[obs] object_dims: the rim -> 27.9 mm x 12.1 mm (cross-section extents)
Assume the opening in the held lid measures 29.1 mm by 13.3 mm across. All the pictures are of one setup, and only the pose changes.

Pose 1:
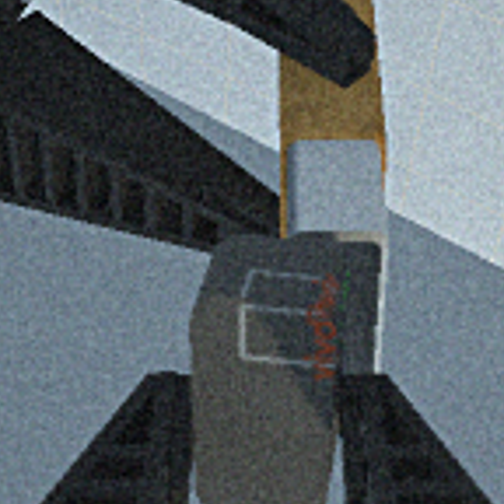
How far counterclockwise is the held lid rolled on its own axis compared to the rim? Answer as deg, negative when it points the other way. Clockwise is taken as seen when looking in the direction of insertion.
-1.1
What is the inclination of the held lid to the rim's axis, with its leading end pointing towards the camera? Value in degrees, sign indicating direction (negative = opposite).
-11.3
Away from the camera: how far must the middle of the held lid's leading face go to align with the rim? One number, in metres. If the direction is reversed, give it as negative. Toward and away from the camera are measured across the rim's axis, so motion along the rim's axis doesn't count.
-0.0004
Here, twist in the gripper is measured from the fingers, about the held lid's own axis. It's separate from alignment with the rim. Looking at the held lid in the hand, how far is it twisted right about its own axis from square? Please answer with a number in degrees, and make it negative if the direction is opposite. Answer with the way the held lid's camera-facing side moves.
0.9

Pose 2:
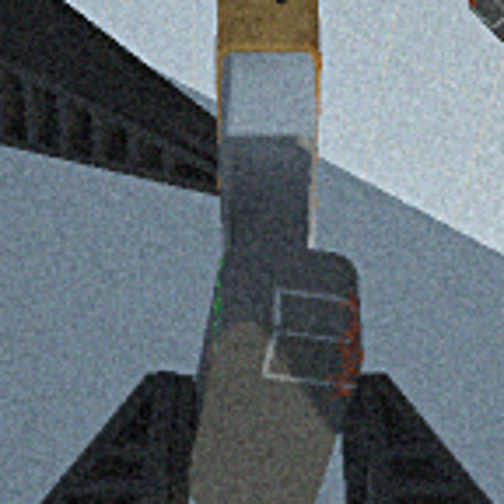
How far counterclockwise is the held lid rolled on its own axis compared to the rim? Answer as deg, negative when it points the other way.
-10.6
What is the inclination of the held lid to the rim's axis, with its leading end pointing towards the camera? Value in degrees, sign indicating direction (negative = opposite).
-2.2
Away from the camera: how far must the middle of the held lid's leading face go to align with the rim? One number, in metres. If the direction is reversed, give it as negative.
-0.0054
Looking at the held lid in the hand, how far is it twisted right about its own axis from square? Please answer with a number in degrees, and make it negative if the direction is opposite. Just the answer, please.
10.6

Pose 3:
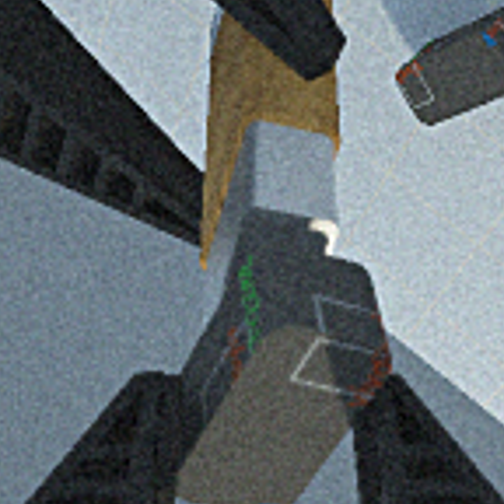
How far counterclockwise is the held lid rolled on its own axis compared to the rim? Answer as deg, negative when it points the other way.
-10.3
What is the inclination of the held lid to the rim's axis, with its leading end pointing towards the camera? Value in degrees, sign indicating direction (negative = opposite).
0.3
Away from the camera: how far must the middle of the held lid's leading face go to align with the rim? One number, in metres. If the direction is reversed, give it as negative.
0.0026
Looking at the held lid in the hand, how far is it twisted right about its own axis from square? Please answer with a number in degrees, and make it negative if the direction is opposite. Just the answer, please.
24.9

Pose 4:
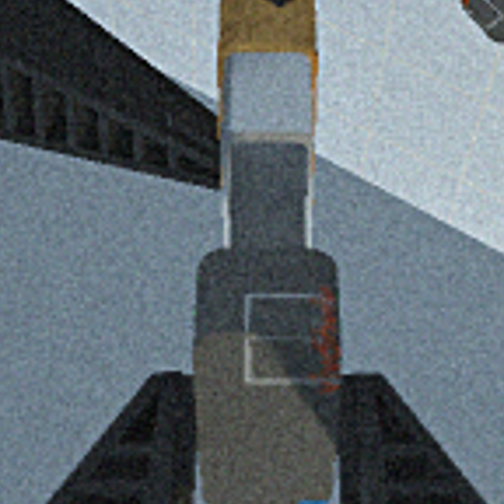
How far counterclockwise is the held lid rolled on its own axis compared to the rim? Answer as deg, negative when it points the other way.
0.0
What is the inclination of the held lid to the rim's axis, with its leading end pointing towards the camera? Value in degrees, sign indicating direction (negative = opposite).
0.0
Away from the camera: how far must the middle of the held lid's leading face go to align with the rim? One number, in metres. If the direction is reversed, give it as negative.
0.0000
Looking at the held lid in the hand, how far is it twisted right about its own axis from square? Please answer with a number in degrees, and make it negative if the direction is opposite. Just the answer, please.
0.0

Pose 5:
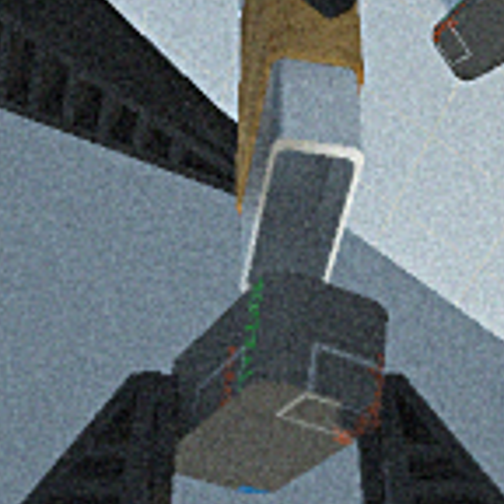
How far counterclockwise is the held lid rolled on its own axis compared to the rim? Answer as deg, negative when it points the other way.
-17.1
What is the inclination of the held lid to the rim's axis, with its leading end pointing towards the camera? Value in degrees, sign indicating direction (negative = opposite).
16.3
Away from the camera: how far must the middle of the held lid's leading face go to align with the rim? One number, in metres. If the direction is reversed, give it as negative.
0.0016
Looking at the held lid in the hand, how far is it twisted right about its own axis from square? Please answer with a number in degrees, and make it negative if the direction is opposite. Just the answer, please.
26.5

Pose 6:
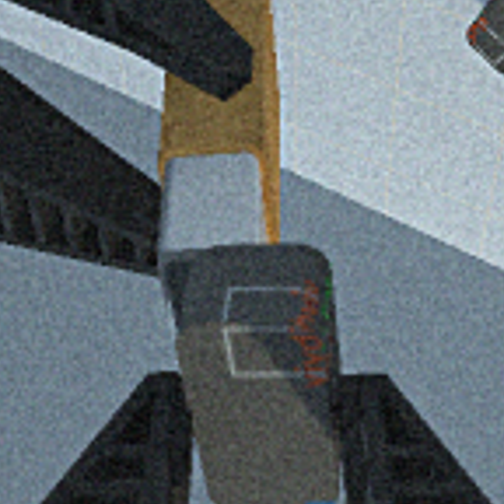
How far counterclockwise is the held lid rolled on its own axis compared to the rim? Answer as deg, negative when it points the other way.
1.7
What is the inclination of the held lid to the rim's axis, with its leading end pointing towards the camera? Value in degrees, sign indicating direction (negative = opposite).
-2.8
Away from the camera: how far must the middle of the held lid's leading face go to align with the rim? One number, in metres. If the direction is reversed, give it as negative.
0.0006
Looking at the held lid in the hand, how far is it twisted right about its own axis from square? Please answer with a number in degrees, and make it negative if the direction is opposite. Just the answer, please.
-6.6

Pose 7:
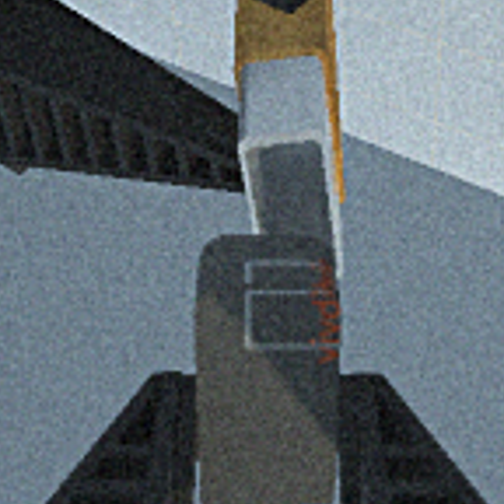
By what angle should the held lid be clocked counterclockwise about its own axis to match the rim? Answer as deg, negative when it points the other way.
8.1
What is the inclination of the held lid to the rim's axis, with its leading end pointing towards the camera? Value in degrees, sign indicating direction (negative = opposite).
-17.0
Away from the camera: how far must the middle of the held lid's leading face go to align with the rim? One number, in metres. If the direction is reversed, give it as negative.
0.0032
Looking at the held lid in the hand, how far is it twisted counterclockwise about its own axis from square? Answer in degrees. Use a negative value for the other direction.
0.0

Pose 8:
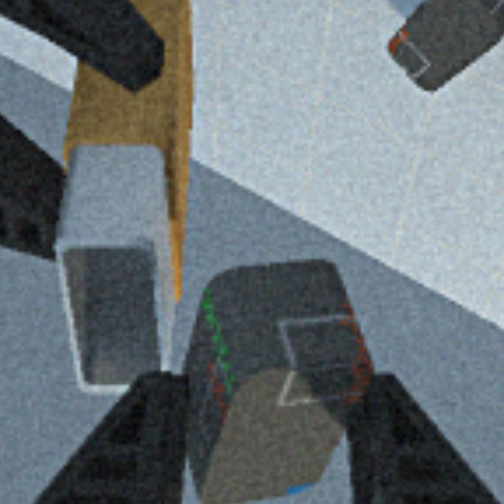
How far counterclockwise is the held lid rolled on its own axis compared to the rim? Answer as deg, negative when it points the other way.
-10.4
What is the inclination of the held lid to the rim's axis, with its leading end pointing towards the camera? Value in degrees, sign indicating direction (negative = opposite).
11.2
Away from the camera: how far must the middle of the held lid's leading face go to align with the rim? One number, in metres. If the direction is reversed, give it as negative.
0.0040
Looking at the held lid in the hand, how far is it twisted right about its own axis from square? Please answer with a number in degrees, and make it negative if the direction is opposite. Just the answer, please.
12.2
